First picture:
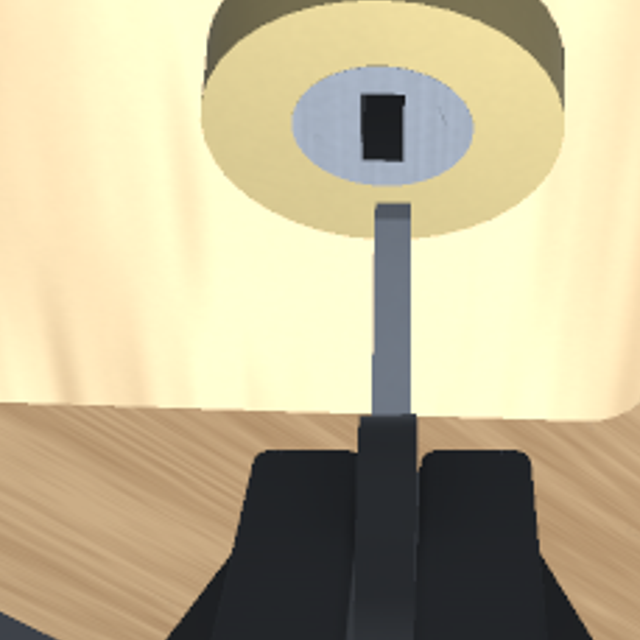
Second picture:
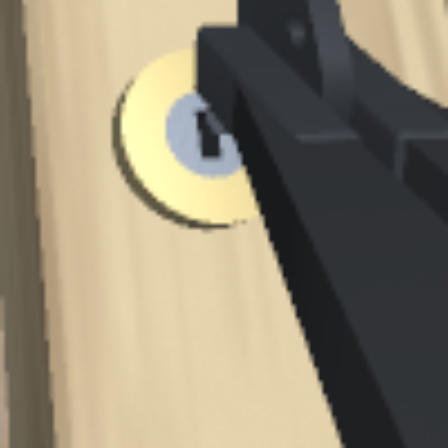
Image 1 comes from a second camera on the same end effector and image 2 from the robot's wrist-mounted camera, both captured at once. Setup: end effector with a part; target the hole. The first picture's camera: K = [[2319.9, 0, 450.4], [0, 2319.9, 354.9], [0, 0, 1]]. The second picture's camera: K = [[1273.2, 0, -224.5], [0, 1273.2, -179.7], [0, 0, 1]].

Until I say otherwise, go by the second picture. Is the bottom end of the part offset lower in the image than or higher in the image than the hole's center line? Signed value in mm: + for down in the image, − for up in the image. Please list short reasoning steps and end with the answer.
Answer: Tip at x=214, y=116, hole at x=208, y=133
Gap along the axis ≈ 6.4 mm
Pushed straight in, it lands at x=200, y=126
Its miss has a component of 7.6 px up in the image
Scale that way ≈ 7.08 px/mm
Offset = 7.6 / 7.08 = 1.1 mm
So: -1.1
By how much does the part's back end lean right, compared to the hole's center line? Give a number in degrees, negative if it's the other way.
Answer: -2
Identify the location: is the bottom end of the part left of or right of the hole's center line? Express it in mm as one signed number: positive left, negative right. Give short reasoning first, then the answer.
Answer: Tip at x=214, y=116, hole at x=208, y=133
Gap along the axis ≈ 6.4 mm
Pushed straight in, it lands at x=200, y=126
Its miss has a component of 6.7 px left
Scale that way ≈ 6.95 px/mm
Offset = 6.7 / 6.95 = 1.0 mm
So: 1.0
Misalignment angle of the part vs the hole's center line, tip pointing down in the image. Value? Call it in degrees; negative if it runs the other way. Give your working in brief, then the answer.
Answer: Tip at x=214, y=116
30 mm back along its center line: x=286, y=51
If it were straight, that would be at x=295, y=60
The difference has a component of 8.5 px up in the image
At about 8.44 px/mm, that's 8.5 / 8.44 = 1.0 mm
Its back end leans asin(1.0 / 30) = 2° that way, so its tip points down in the image
So: 2
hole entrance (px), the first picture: x=382, y=127
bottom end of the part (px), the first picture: x=393, y=211
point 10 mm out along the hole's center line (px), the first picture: x=377, y=243
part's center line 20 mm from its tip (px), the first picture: x=391, y=469
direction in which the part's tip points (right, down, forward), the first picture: [-0.01, -0.84, 0.55]
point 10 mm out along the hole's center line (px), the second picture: x=231, y=118
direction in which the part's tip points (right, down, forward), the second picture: [0.02, 0.46, 0.89]
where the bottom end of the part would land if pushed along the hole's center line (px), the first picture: x=396, y=138
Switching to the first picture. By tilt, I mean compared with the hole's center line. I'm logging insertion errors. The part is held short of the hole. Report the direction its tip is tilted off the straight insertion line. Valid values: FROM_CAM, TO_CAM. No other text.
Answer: TO_CAM
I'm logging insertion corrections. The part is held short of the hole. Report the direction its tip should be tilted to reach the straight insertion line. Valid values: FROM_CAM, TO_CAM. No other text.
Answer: FROM_CAM
